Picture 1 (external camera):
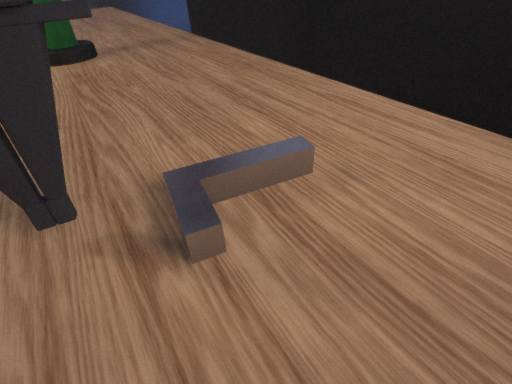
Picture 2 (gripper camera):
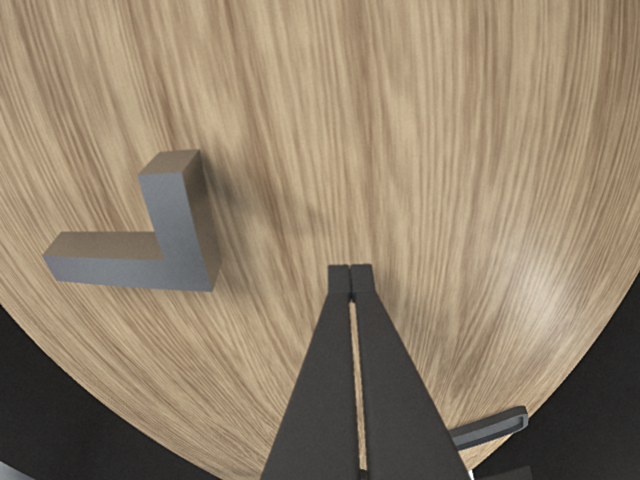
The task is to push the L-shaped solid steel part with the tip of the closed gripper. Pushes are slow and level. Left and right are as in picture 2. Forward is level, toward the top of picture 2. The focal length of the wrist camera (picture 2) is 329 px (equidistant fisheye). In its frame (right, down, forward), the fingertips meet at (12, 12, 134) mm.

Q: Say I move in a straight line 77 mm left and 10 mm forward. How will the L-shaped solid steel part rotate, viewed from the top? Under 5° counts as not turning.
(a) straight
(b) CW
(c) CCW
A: a

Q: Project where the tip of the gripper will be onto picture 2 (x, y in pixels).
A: (165, 250)

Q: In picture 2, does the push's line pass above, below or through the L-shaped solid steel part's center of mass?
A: Through it
